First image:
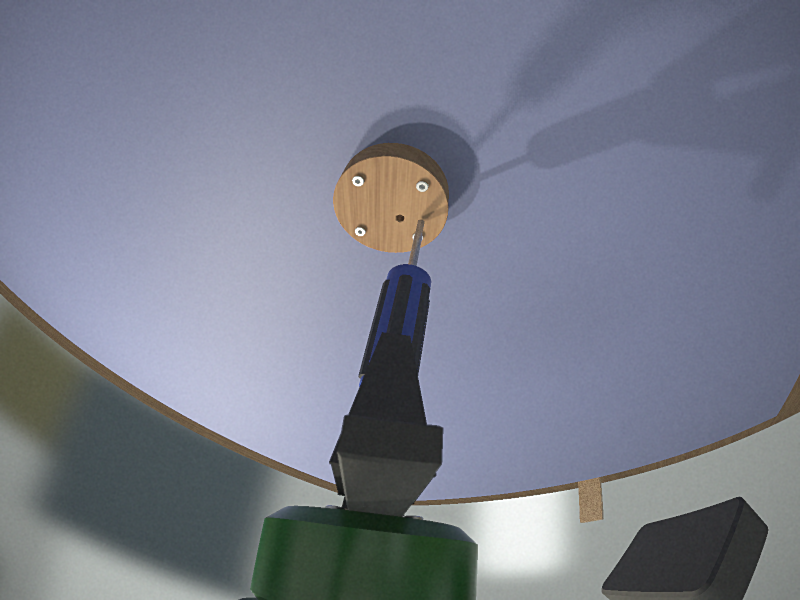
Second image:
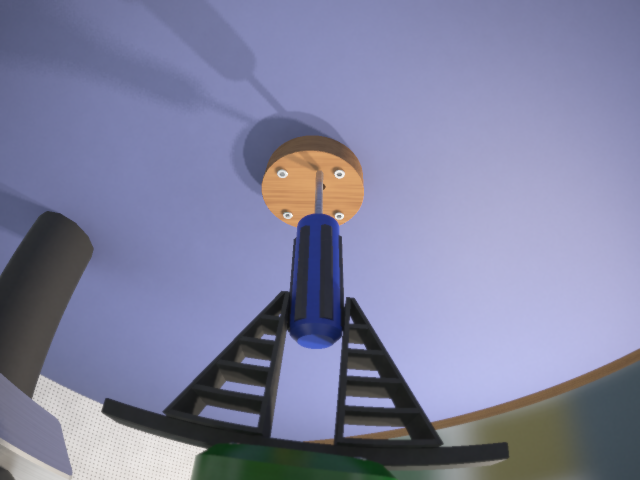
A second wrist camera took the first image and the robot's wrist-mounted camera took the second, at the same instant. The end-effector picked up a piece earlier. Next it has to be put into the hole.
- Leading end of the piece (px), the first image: (421, 221)
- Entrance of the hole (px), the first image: (400, 218)
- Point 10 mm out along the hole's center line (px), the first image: (397, 229)
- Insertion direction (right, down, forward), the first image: [0.12, -0.74, 0.66]
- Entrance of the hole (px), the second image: (321, 186)
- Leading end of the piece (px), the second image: (319, 172)
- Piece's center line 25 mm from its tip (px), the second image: (318, 203)
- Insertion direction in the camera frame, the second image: [0.05, -0.74, 0.67]
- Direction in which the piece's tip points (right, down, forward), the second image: [0.01, -0.77, 0.64]
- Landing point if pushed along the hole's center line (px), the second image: (319, 170)
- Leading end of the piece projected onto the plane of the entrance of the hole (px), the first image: (421, 219)

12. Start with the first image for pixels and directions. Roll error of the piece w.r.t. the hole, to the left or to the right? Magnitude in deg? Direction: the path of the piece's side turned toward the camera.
Hard to tell from this view: probably between 4 deg left and 29 deg right. I'd look again from closer, or from another side.

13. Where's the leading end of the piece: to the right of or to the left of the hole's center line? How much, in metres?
0.0110 m right

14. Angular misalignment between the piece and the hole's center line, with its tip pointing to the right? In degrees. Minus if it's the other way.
2

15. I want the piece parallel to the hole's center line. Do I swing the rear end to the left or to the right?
Right

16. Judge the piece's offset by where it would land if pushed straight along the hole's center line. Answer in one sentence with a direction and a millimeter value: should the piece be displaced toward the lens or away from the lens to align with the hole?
It should be displaced 1.4 mm away from the lens.

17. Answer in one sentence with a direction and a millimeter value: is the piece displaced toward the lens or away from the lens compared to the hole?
It is displaced 1.4 mm toward the lens.

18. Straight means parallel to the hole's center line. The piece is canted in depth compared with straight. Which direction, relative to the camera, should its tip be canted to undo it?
Away from the camera

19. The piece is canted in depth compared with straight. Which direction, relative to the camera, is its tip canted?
Toward the camera
